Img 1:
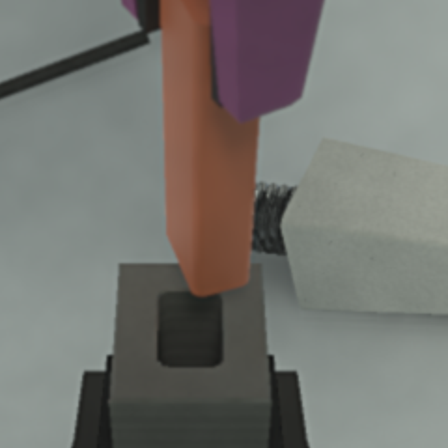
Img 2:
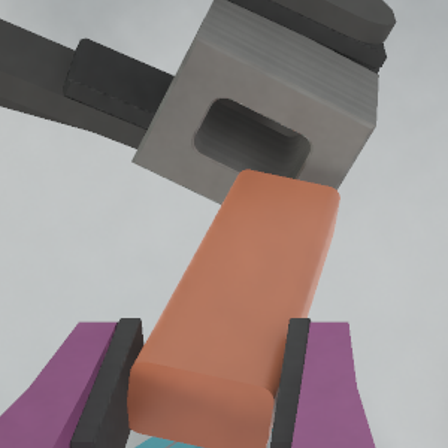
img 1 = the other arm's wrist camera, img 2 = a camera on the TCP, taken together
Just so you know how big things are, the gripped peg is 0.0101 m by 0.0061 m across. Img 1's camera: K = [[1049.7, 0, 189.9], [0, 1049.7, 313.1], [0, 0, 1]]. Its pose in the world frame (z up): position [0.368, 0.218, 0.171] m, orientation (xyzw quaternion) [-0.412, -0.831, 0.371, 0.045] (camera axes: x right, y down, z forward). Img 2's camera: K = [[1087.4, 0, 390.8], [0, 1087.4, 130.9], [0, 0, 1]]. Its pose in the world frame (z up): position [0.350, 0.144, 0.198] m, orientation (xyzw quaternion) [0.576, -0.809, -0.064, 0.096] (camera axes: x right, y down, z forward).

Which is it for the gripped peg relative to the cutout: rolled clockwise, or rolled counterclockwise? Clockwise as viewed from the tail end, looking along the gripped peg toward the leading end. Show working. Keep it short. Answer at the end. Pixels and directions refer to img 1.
Across its leading end, its midline runs from [178, 262] to [234, 247]
Matched to the cutout, that would run from [176, 254] to [236, 254]
So it's rolled about 19° counterclockwise
Final answer: counterclockwise

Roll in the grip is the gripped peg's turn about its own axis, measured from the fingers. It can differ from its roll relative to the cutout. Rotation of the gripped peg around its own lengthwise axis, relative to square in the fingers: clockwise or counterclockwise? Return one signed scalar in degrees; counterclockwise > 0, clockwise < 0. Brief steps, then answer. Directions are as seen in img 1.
Across its leading end, its midline runs from [178, 262] to [234, 247]
Square in the fingers, that would run from [180, 265] to [232, 244]
So it's rolled about 11° clockwise
Final answer: -11

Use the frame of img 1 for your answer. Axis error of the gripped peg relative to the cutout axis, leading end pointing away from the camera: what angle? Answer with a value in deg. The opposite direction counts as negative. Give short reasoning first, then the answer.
Leading end at [206, 254]
20 mm back along its center line: [209, 102]
If it were straight, that would be at [209, 88]
The difference has a component of 13.2 px towards the camera
At about 6.61 px/mm, that's 13.2 / 6.61 = 2.0 mm
Its tail end leans asin(2.0 / 20) = 6° that way, so its leading end points away from the camera
Final answer: 6

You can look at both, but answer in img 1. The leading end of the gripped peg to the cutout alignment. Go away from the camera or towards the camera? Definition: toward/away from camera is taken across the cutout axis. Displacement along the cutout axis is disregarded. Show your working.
Img 1: leading end at [206, 254], cutout at [190, 326]
Img 2: leading end at [285, 206], cutout at [252, 145]
Let g be the gap along the axis, d the offset away from img 1's camera, and s the offset to the right in img 1
s ≈ 1.6 mm
In img 1 it looks 7.3 mm out along the axis: 0.68 g + 0.73 d - 0.01 s = 7.3
In img 2 it looks 4.7 mm across the axis (right is positive): 0.98 d - 0.21 s = 4.7
Solving: g = 5.2 mm, d = 5.1 mm
Final answer: towards

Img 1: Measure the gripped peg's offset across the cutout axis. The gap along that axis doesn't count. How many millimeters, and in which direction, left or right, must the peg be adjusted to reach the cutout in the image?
1.6 mm, left

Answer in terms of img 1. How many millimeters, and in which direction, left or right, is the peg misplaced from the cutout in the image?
1.6 mm, right

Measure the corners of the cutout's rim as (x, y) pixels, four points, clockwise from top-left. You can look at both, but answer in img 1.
[158, 289], [222, 289], [224, 366], [156, 366]

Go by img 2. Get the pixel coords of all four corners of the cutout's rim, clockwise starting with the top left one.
[217, 93], [315, 143], [285, 195], [188, 148]

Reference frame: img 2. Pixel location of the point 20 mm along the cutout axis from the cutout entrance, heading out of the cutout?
[221, 250]

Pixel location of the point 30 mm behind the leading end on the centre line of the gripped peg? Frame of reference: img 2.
[206, 392]

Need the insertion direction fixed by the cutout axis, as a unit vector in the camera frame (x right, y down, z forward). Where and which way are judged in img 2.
[0.01, -0.42, 0.91]

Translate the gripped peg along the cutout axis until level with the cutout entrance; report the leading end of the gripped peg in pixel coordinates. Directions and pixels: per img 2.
[290, 181]

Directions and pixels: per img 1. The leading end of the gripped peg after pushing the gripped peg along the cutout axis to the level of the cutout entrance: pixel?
[206, 290]

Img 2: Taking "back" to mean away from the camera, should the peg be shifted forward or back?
forward
